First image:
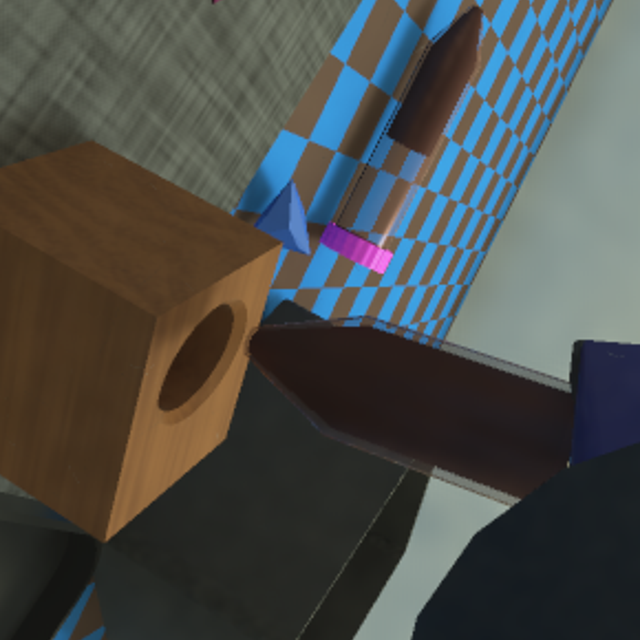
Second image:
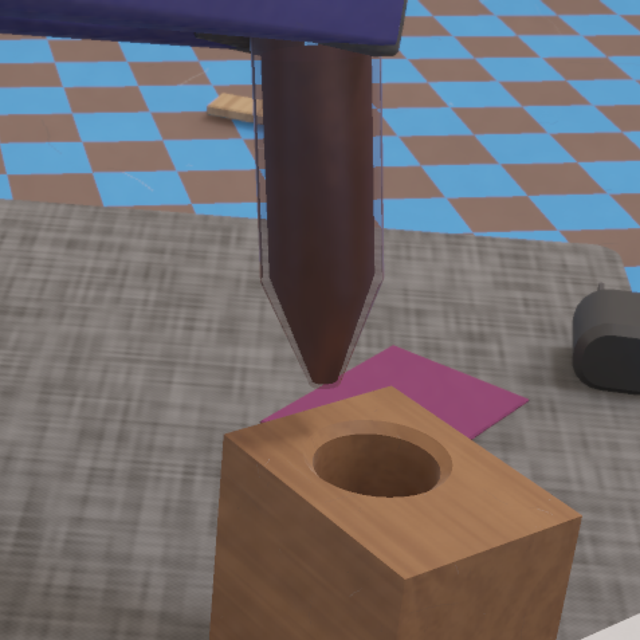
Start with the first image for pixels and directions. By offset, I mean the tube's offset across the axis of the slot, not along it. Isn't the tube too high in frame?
Yes

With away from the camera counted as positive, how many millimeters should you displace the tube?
11.3 mm

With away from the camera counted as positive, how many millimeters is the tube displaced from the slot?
-11.3 mm

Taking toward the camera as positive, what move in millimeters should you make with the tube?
-11.3 mm

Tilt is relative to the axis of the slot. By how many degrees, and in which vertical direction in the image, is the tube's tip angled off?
9° down

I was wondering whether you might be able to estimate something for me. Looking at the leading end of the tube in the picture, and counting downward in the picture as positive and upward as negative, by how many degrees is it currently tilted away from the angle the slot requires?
+9°

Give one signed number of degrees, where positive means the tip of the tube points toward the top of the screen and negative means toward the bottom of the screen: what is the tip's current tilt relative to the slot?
-9

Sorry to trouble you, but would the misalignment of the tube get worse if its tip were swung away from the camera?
Yes
